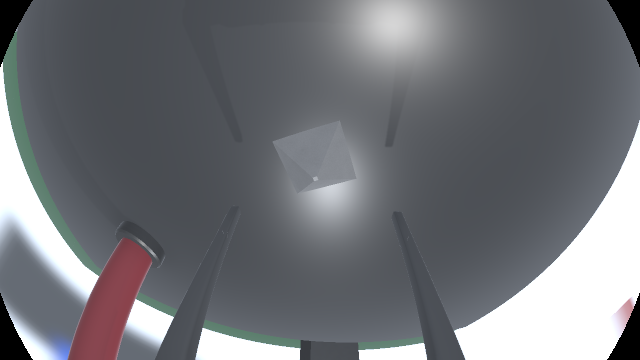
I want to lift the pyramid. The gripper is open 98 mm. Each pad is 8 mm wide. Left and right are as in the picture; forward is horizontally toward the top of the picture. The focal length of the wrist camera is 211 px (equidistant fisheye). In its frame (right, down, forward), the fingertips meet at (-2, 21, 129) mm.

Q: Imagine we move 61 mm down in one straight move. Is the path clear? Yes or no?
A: No
